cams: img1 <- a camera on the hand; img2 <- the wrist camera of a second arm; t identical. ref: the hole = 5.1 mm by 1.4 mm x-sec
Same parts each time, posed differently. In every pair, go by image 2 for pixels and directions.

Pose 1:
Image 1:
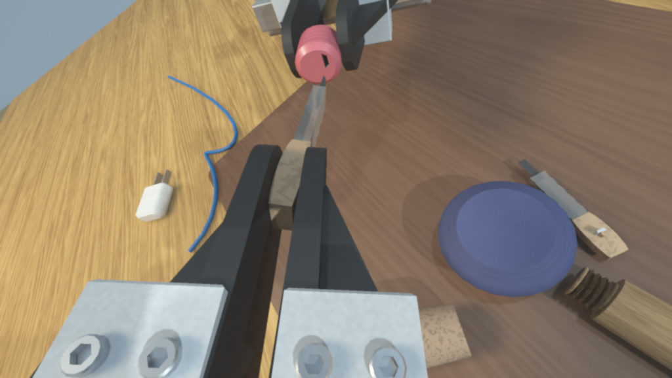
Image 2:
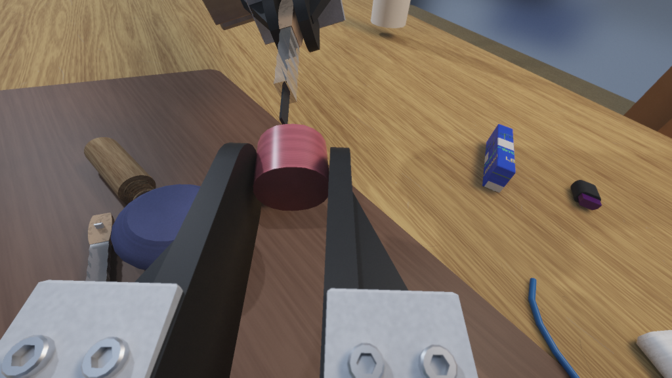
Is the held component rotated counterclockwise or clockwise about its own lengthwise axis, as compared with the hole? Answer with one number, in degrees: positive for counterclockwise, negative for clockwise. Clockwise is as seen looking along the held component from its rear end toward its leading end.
-18
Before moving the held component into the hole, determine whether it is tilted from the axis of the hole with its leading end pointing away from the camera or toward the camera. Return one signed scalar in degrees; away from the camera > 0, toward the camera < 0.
7
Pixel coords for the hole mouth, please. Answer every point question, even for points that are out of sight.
[278, 139]
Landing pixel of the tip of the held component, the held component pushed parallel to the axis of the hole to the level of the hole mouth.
[281, 146]
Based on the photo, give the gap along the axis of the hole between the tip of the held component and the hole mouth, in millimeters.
9.7 mm

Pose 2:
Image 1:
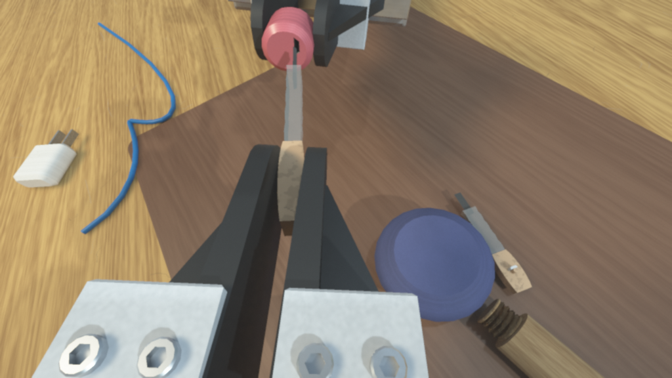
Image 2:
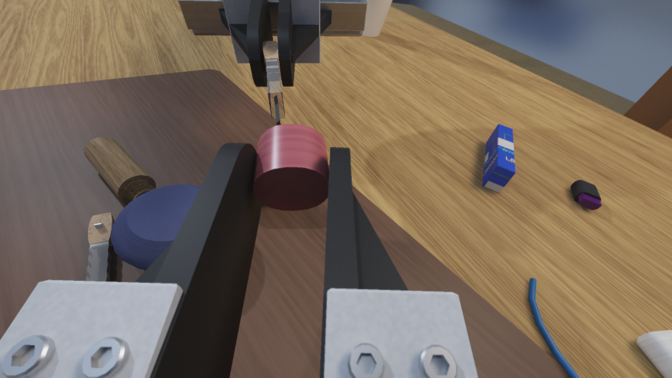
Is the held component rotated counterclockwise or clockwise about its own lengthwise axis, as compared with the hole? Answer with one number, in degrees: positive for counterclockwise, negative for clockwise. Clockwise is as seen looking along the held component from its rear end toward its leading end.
0
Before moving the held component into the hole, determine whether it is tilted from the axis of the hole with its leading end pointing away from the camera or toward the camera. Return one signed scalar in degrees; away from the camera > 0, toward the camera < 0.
-10
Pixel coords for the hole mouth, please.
[278, 139]
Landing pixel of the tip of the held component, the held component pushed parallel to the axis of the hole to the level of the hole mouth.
[278, 139]
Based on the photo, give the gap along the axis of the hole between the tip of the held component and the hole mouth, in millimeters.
4.5 mm

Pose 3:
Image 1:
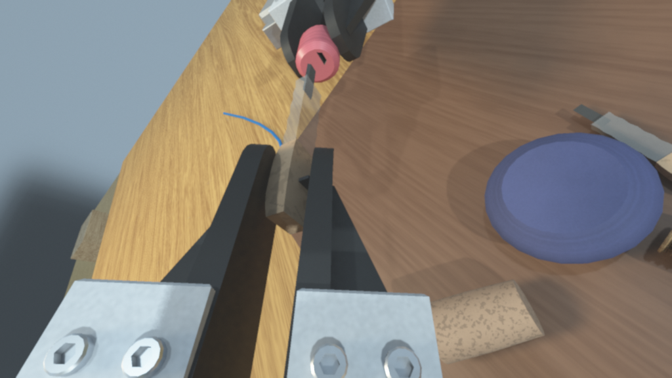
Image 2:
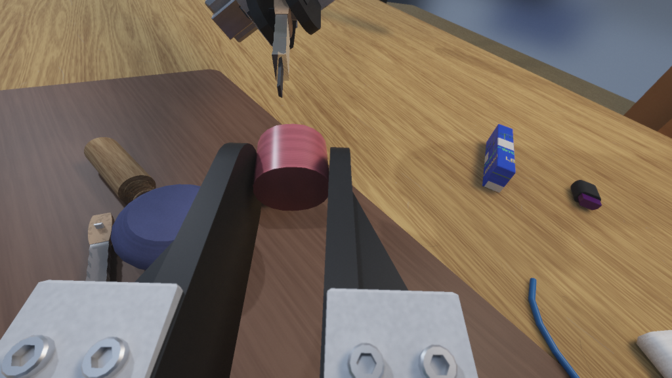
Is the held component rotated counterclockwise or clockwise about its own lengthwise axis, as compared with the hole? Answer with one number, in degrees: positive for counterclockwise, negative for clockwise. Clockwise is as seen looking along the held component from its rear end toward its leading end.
-1
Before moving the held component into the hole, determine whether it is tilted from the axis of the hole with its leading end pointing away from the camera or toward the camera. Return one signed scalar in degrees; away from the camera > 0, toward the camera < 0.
0
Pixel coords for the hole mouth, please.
[278, 139]
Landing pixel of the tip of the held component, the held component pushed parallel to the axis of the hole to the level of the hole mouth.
[277, 125]
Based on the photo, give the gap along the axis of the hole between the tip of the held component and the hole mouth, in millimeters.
14.6 mm

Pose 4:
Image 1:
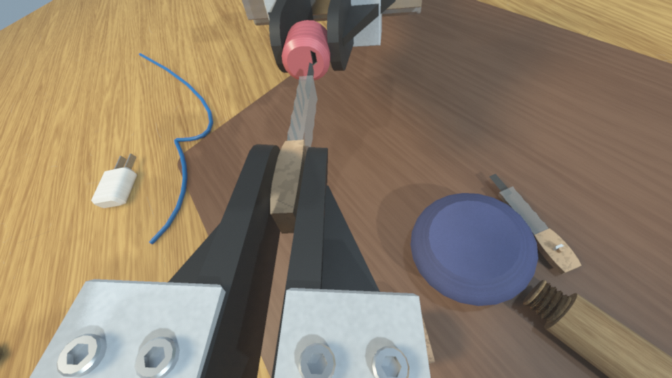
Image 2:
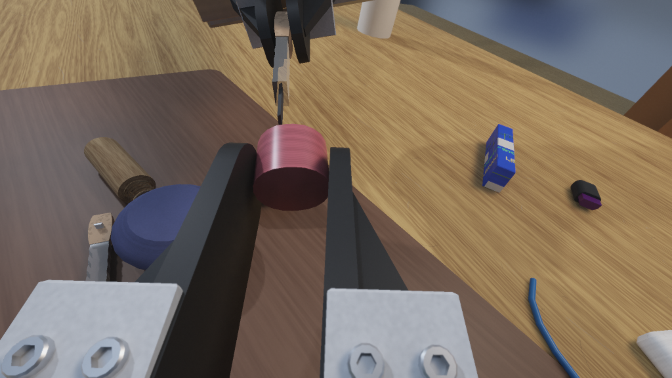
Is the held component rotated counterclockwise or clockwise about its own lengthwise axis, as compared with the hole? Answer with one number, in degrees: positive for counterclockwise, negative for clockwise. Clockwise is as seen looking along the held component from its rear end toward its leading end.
0
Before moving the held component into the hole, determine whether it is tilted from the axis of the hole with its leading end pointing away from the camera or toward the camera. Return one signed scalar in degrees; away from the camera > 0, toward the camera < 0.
0
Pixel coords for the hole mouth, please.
[278, 139]
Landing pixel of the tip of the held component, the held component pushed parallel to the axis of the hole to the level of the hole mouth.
[278, 138]
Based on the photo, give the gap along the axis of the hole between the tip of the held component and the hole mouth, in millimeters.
7.3 mm

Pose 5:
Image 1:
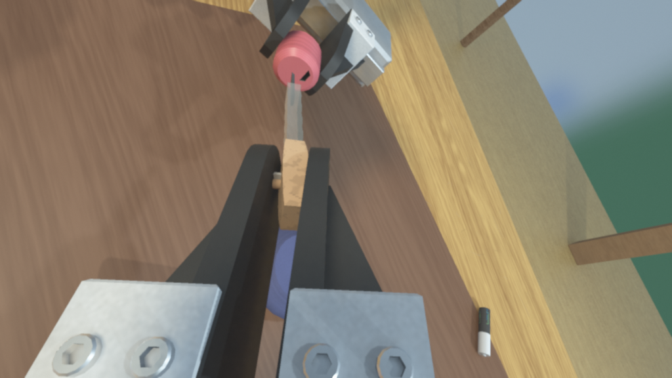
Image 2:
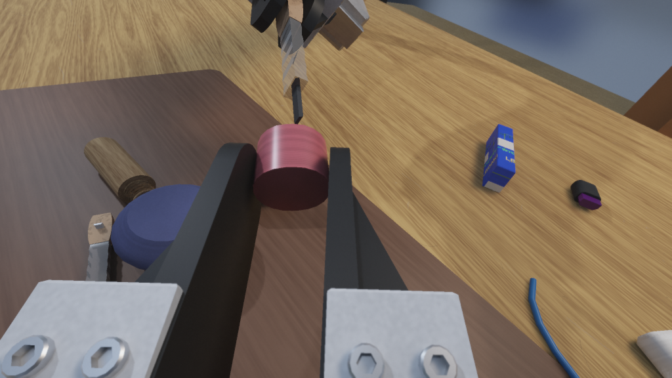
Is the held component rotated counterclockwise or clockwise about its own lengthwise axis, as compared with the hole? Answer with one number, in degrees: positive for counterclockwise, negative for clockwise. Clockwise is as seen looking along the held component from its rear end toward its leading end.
29
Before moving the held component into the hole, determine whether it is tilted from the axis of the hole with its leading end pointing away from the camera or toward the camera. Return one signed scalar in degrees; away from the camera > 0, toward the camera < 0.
8
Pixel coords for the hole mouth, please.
[278, 139]
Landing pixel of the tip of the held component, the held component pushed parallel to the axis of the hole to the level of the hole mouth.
[298, 138]
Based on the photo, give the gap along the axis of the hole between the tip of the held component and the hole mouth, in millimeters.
7.1 mm
